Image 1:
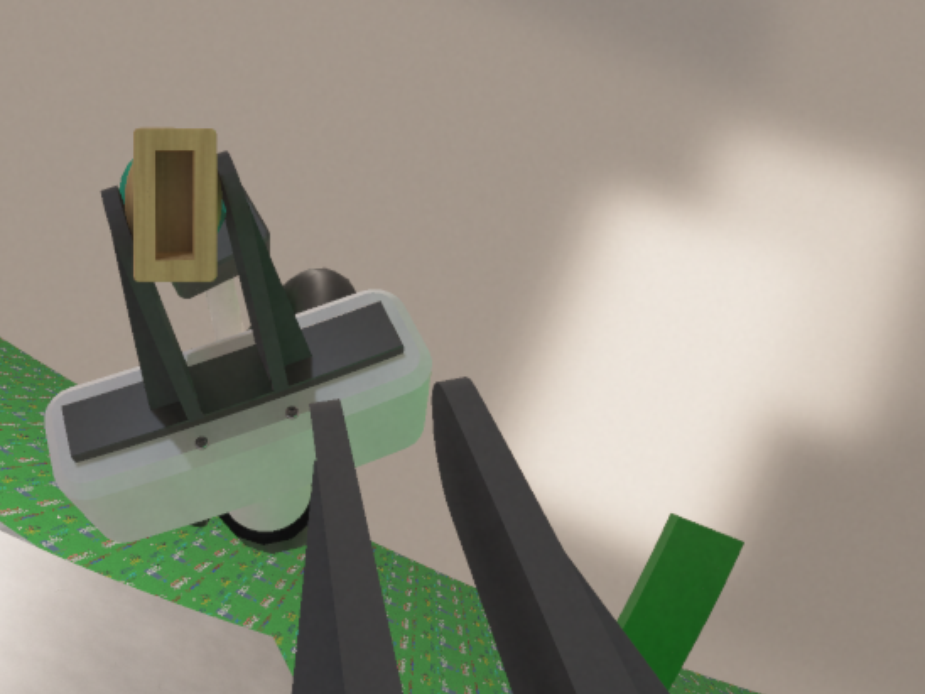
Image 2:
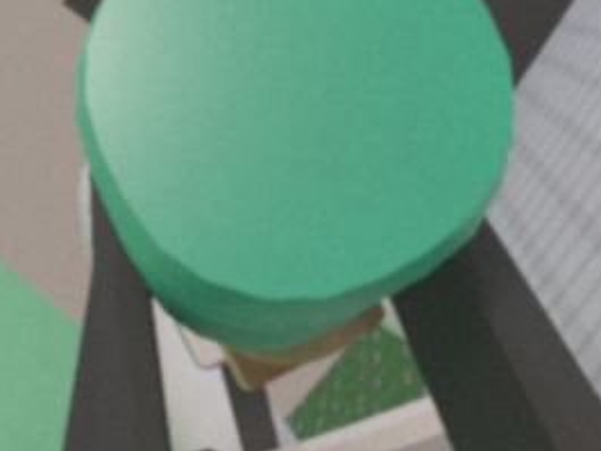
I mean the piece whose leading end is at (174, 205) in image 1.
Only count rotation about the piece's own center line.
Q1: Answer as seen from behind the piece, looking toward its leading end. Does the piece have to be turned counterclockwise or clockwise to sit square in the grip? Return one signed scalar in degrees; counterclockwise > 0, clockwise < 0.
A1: -18
